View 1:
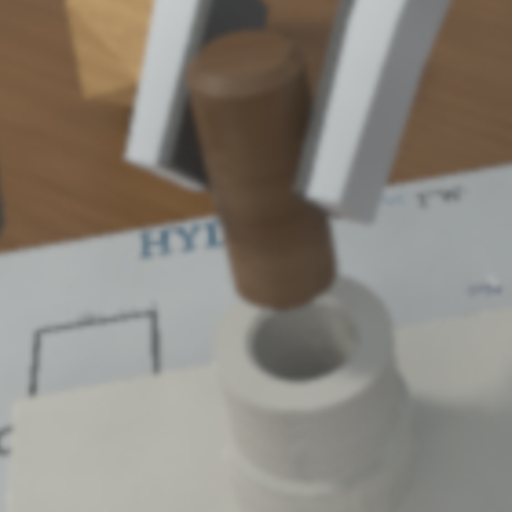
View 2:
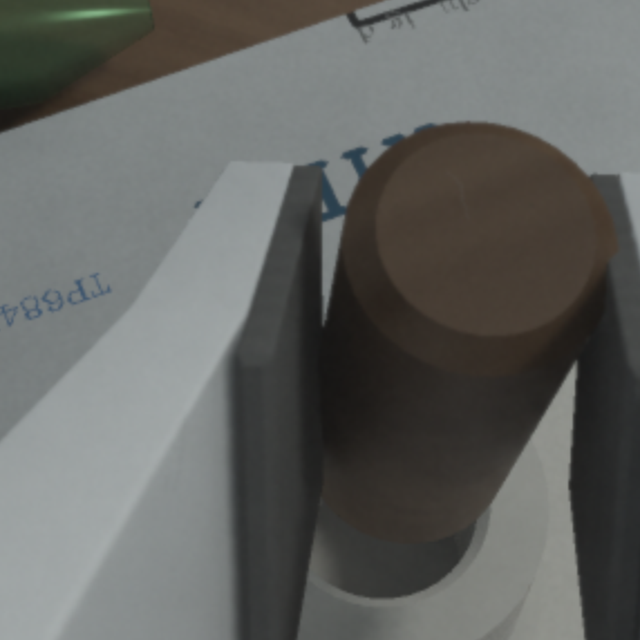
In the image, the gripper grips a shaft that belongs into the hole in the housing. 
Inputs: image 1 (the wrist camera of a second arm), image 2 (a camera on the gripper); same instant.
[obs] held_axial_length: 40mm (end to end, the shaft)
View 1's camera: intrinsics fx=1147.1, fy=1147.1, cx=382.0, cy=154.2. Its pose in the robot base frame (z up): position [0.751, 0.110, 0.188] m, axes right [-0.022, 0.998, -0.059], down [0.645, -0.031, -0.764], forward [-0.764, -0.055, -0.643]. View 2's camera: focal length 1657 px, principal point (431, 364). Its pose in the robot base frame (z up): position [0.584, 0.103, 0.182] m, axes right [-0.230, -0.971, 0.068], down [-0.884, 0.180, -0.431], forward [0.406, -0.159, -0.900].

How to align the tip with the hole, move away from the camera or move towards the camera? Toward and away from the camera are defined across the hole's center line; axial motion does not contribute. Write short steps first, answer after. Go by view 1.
View 1: tip at (287, 282), hole at (303, 336)
View 2: tip at (404, 450), hole at (382, 502)
Let g be the gap along the axis, d the offset away from view 1's camera, and s the offset to the right in view 1
s ≈ -1.1 mm
In view 1 it looks 8.4 mm out along the axis: 0.66 g + 0.75 d = 8.4
In view 2 it looks 4.2 mm out along the axis: 0.36 g - 0.81 d - 0.47 s = 4.2
Solving: g = 11.9 mm, d = 0.7 mm
So: Towards
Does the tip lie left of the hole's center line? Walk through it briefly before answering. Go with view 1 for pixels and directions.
Tip at (287, 282), hole at (303, 336)
Gap along the axis ≈ 11.9 mm
Pushed straight in, it lands at (296, 334)
Its miss has a component of 6.9 px left
Scale that way ≈ 6.38 px/mm
Offset = 6.9 / 6.38 = 1.1 mm
So: Yes
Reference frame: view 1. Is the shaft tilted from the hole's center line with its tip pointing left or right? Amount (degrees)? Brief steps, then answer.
Tip at (287, 282)
30 mm back along its center line: (255, 115)
If it were straight, that would be at (262, 127)
The difference has a component of 5.4 px left
At about 7.44 px/mm, that's 5.4 / 7.44 = 0.7 mm
Its rear end leans asin(0.7 / 30) = 1° that way, so its tip points right
So: Right, 1°
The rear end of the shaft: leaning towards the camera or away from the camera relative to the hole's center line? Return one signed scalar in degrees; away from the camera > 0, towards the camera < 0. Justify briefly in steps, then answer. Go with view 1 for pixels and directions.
Tip at (287, 282)
30 mm back along its center line: (255, 115)
If it were straight, that would be at (262, 127)
The difference has a component of 13.5 px away from the camera
At about 4.52 px/mm, that's 13.5 / 4.52 = 3.0 mm
Its rear end leans asin(3.0 / 30) = 6° that way, so its tip points towards the camera
So: 6
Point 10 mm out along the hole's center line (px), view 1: (296, 292)
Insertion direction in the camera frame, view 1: [0.06, 0.76, 0.64]
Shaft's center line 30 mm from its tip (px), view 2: (461, 300)
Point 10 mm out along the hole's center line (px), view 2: (387, 457)
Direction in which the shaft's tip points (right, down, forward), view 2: [-0.13, 0.35, 0.93]
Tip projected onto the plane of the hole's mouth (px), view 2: (397, 503)
